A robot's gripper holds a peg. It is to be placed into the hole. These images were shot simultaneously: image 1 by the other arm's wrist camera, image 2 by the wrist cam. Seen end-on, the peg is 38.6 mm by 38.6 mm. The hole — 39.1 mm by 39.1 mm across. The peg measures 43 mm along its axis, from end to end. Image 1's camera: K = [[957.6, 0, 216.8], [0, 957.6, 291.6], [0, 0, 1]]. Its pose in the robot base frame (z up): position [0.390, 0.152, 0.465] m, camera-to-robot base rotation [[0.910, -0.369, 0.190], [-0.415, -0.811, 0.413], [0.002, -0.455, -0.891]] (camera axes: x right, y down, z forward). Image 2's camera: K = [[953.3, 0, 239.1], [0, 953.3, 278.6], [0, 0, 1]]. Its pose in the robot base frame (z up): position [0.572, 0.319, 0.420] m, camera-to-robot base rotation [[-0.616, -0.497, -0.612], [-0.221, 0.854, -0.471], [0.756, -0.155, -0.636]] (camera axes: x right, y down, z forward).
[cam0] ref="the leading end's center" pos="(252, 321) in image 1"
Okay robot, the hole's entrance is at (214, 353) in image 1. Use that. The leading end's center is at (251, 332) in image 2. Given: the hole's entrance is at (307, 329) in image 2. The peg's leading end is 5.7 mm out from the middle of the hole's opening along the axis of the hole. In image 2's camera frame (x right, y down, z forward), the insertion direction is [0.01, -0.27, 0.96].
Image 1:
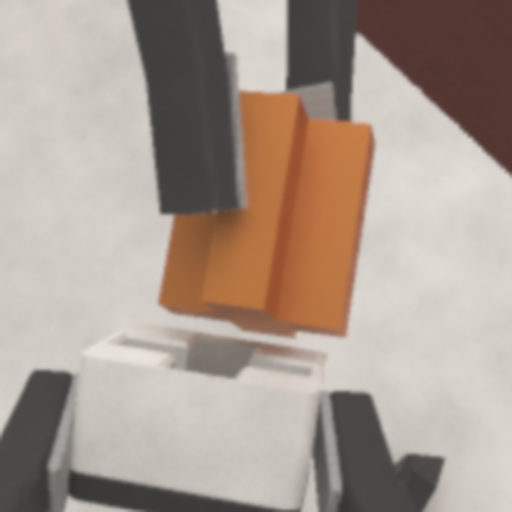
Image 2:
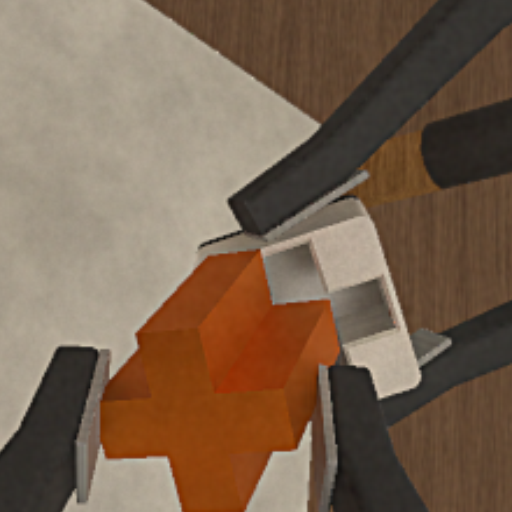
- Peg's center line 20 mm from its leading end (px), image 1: (267, 230)
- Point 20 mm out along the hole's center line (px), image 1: (228, 254)
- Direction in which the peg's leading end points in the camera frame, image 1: [-0.17, 0.97, -0.15]
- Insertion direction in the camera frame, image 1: [-0.13, 0.98, 0.13]
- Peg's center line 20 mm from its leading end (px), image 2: (226, 371)
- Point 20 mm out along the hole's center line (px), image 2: (312, 360)
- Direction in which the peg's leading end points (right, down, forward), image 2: [0.27, -0.35, 0.90]
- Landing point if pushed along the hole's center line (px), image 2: (251, 324)
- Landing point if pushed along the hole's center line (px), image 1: (248, 348)
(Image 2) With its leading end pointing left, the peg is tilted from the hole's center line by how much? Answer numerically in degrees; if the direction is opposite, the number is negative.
-16
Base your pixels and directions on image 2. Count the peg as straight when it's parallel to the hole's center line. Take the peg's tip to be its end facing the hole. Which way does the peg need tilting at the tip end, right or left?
Left
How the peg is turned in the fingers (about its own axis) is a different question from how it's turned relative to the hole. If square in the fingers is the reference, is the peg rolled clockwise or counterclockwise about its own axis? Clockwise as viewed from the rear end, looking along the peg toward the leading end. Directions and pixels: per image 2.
Counterclockwise
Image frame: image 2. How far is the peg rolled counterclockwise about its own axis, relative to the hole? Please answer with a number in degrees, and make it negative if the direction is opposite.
-7
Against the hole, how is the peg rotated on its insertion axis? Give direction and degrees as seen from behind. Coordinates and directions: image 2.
Clockwise 7°
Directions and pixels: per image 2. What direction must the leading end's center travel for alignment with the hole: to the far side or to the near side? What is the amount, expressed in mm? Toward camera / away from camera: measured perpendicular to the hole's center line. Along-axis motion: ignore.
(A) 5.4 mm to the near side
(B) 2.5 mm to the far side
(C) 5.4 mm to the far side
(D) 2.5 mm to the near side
B
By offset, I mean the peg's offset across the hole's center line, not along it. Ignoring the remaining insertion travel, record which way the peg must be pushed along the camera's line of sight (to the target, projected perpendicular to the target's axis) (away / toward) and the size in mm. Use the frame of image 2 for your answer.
Away, 2.5 mm
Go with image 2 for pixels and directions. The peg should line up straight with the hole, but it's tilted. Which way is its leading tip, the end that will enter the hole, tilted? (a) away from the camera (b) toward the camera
b
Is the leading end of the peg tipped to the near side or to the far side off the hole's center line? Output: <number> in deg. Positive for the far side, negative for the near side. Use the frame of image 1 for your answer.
-16
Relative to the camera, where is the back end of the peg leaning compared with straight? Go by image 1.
Away from the camera
